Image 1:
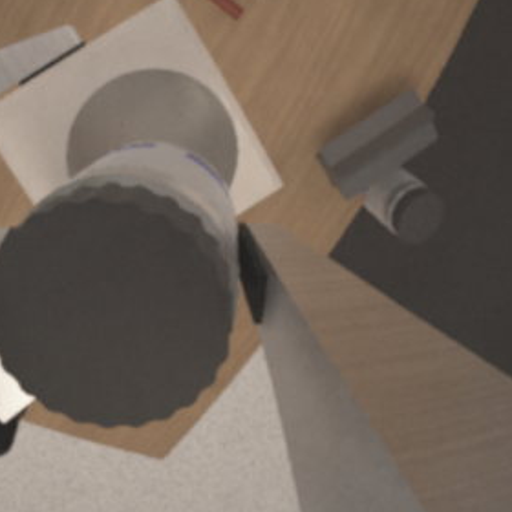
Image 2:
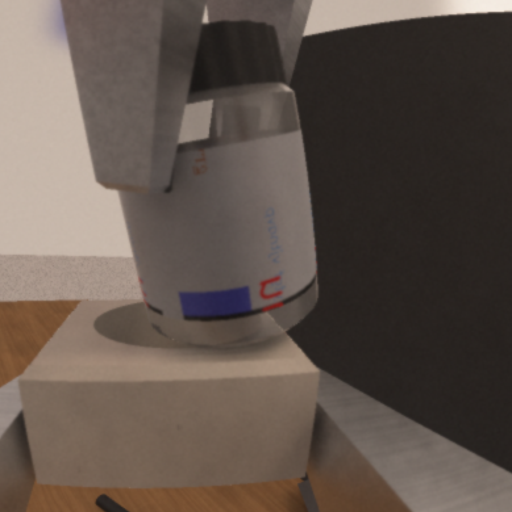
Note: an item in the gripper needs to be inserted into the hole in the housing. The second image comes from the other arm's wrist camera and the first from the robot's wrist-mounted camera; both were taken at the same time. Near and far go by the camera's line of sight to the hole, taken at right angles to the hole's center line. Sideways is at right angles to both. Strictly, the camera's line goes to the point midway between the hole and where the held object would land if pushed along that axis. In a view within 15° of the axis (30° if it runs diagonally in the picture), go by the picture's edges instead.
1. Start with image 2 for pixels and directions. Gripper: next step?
Swing the item's back end 8.8° right and 11.0° farther from the camera, pivoting on its leading end. Shift the item 14 mm left and 7 mm farther from the camera. Then slide it straight in.
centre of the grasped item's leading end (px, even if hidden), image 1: [153, 221]
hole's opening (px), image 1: [153, 156]
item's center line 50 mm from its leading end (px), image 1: [116, 294]
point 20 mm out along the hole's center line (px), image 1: [163, 174]
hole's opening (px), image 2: [178, 318]
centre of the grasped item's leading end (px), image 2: [233, 306]
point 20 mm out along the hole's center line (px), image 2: [176, 244]
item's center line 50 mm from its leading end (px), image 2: [196, 98]
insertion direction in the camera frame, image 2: [0.03, 0.98, 0.17]
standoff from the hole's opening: 5 mm
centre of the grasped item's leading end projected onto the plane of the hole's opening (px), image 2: [232, 326]
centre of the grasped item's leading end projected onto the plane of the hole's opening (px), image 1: [151, 215]

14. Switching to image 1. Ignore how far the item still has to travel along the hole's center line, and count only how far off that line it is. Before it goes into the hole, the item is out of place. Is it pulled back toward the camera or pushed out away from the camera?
Pushed out

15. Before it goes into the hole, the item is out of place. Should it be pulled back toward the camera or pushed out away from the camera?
Pulled back
